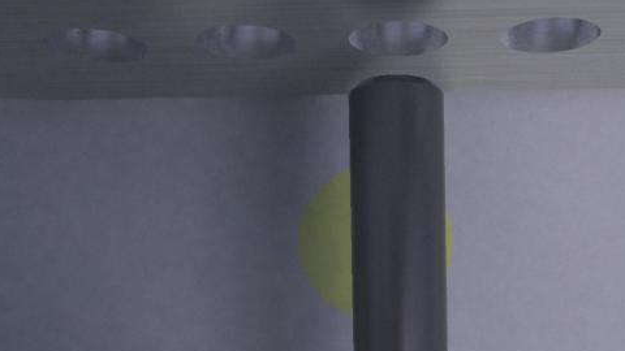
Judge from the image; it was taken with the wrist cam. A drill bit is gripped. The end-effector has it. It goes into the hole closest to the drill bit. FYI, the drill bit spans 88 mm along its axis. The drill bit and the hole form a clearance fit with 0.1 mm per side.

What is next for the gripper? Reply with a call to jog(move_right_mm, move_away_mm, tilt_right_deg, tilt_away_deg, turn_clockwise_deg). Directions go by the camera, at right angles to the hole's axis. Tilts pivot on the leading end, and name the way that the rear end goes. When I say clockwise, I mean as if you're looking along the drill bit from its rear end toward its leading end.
jog(0.3, -0.8, 0, 0, 0)
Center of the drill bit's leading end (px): x=396, y=86
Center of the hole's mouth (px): x=398, y=39
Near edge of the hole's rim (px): x=398, y=21
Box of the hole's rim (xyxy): [348, 21, 447, 56]
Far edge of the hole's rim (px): x=398, y=56
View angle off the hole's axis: 71°
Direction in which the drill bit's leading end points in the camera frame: [-0.02, -1.00, -0.03]
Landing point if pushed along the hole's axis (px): x=395, y=43
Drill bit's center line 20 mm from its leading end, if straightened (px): x=400, y=312
